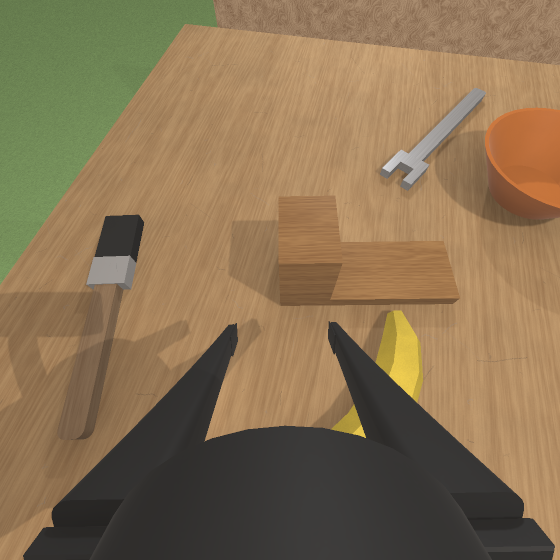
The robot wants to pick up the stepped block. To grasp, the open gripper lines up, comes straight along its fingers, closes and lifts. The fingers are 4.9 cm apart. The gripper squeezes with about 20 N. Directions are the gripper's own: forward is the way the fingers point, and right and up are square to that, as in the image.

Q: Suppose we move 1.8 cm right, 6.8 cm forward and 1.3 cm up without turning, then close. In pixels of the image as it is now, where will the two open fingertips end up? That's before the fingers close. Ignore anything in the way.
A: (272, 278) and (338, 277)

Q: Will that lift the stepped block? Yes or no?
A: Yes

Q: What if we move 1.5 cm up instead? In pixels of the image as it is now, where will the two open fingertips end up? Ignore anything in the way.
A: (235, 305) and (328, 303)

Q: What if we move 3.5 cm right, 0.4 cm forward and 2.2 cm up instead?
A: (300, 289) and (392, 287)

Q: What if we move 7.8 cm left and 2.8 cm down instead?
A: (102, 382) and (189, 380)

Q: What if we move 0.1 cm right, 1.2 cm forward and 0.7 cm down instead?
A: (243, 334) and (326, 332)

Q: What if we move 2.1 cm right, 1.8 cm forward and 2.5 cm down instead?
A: (278, 357) and (357, 356)

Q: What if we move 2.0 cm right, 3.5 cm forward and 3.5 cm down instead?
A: (276, 359) and (348, 357)
